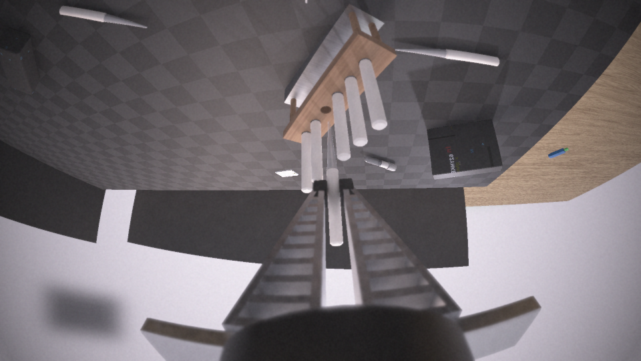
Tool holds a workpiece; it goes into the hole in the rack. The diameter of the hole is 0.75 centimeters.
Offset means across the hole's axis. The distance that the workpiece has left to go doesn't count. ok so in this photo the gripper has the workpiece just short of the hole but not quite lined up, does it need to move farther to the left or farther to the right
farther to the left
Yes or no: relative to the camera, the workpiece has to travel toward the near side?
Yes
